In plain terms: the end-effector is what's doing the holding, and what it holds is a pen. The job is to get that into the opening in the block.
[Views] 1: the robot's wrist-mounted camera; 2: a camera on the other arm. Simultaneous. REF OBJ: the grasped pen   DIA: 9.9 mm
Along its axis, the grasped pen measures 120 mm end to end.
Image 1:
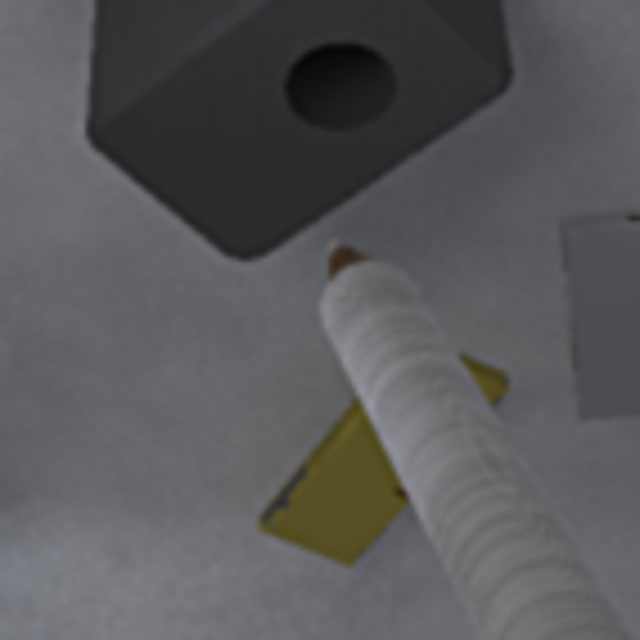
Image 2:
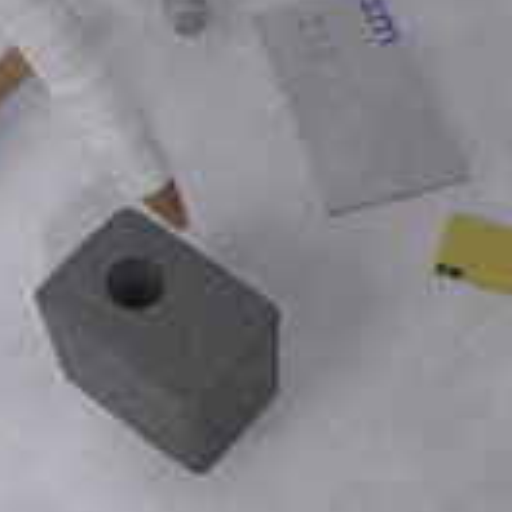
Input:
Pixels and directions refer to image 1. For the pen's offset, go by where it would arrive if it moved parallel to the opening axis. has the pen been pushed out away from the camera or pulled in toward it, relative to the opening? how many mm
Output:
pushed out away from the camera, 11.4 mm
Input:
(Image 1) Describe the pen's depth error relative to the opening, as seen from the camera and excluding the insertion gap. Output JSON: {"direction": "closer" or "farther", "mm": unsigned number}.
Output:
{"direction": "farther", "mm": 11.4}
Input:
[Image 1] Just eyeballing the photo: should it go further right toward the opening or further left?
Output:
It should go further right.
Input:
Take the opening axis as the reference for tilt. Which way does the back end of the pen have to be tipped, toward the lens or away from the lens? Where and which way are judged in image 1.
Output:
Away from the lens
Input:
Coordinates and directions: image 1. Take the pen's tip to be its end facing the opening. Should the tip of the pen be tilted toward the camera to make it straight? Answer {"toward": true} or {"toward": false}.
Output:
{"toward": true}
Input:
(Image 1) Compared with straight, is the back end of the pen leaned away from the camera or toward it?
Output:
Toward the camera
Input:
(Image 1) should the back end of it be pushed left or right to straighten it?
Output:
left
